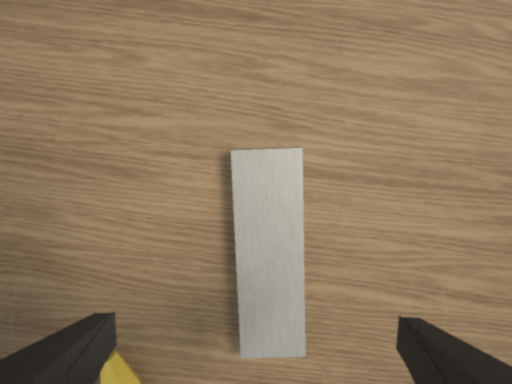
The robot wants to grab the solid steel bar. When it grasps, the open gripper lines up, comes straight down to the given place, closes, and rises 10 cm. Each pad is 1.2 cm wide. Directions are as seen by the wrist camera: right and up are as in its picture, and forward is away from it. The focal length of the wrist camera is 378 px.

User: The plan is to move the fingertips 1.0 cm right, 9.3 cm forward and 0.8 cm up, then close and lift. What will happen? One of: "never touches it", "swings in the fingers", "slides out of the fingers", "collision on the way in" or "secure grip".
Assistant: secure grip
